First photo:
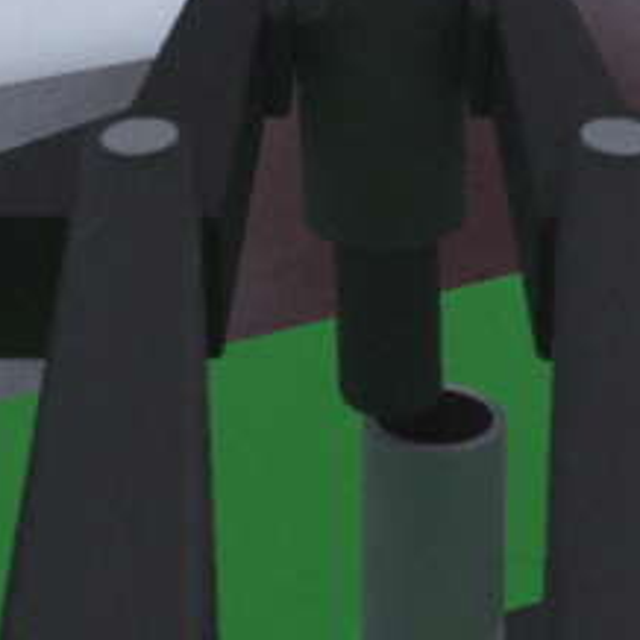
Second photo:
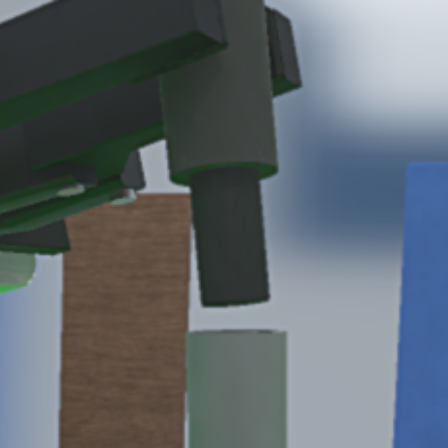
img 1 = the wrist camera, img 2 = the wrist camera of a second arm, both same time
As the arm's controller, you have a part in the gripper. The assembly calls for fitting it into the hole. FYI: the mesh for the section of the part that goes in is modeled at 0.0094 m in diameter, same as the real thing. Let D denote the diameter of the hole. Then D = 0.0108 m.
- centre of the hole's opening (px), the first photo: (434, 415)
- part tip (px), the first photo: (390, 388)
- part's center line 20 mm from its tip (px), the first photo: (383, 176)
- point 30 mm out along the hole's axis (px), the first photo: (437, 89)
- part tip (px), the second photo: (235, 303)
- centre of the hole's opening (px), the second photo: (236, 331)
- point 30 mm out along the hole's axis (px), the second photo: (234, 84)
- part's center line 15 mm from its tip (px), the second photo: (225, 189)
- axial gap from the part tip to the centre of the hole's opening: 3.4 mm
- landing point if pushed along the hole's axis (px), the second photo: (236, 329)
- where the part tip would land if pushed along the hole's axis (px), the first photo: (390, 426)
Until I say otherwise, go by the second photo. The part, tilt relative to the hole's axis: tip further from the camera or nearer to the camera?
nearer
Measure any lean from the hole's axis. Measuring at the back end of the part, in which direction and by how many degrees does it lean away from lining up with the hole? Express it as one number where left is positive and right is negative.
+5°
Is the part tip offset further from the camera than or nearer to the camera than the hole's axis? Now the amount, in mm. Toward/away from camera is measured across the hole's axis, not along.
4.6 mm further
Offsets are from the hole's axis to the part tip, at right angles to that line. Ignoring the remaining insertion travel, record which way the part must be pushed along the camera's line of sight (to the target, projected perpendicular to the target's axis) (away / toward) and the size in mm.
Toward, 4.6 mm
